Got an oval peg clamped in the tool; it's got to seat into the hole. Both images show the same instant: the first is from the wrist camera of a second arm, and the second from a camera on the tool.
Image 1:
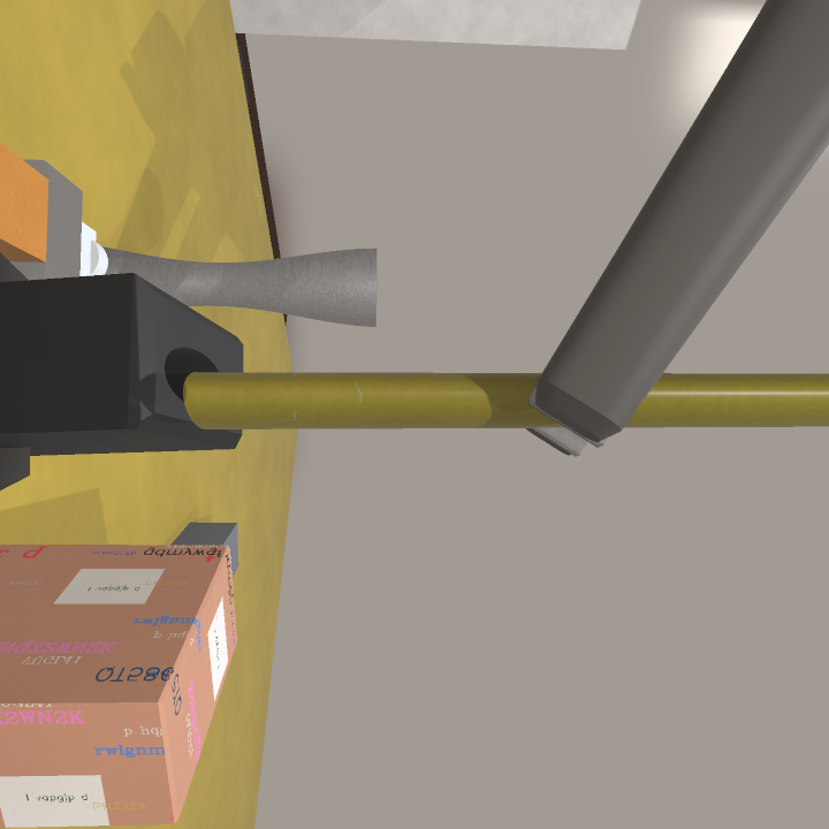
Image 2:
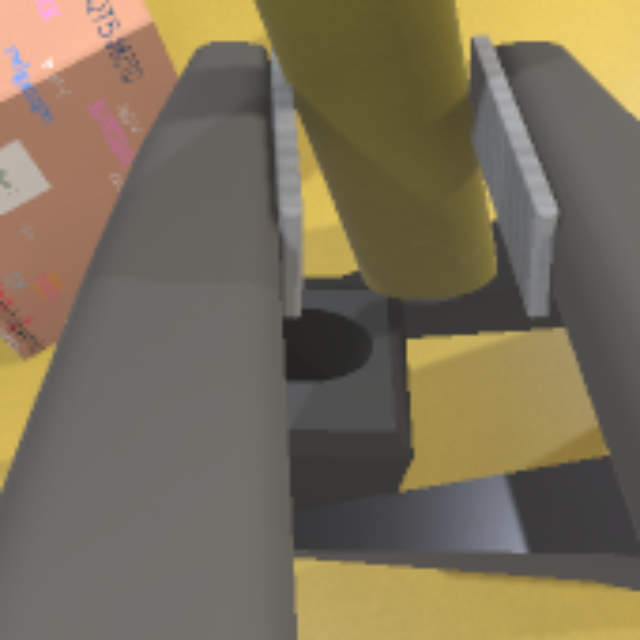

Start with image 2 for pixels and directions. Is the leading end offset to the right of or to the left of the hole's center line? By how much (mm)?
Right, 11.1 mm
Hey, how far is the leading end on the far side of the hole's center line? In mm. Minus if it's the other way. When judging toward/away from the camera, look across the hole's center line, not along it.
8.8
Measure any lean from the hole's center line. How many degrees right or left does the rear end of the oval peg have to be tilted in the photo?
12° right.
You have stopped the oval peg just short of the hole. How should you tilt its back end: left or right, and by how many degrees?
Right, 12°
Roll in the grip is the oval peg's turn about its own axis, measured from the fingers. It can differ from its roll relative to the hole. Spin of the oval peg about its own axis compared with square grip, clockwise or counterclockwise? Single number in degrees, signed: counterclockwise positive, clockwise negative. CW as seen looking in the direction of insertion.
0
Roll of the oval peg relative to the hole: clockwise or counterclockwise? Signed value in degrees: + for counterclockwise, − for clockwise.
1
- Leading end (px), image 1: [202, 401]
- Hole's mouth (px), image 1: [196, 379]
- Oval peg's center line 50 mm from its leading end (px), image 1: [675, 401]
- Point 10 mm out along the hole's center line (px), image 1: [273, 375]
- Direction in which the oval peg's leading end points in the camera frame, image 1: [-1.00, 0.00, -0.08]
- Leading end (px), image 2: [429, 271]
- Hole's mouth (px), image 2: [298, 344]
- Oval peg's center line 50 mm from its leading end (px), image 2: [365, 39]
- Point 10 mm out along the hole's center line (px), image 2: [302, 314]
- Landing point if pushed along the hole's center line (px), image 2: [421, 294]
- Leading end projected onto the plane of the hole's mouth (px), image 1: [135, 404]
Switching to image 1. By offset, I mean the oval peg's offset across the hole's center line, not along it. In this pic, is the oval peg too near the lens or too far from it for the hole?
Too near
